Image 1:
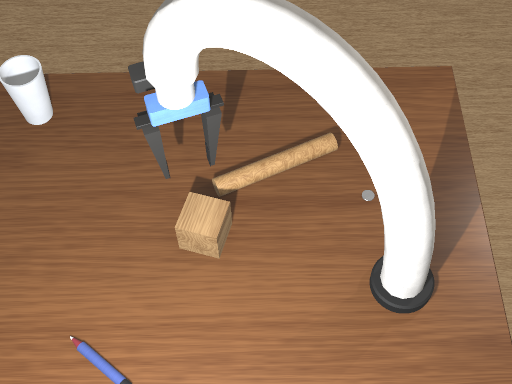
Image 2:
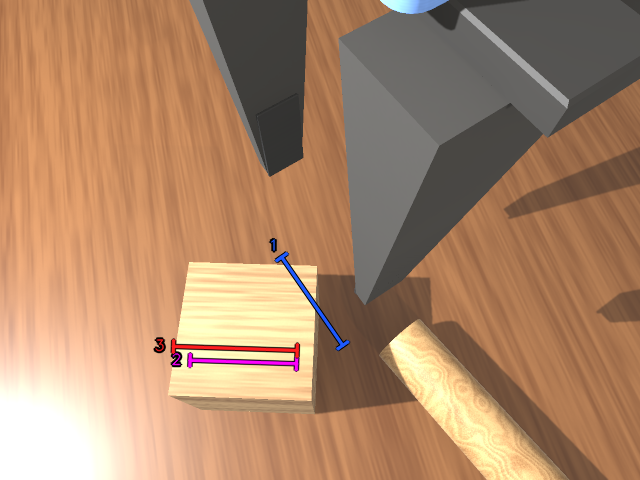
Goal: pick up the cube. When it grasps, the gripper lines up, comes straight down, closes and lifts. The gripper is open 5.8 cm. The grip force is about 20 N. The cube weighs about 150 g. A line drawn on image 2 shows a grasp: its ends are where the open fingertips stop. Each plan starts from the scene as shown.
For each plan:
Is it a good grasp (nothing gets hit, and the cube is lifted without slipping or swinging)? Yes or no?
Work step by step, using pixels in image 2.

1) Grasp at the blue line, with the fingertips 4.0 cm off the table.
Open fingertips: (281, 257) and (342, 345)
Way in: clear.
The fingers overlap it by 2.3 cm from their tips.
They meet a corner or a slope.
That's too steep for friction to hold.
Answer: No

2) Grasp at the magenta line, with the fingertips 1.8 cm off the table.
Open fingertips: (190, 360) and (296, 363)
Way in: a finger hits the cube at (293, 328).
Answer: No
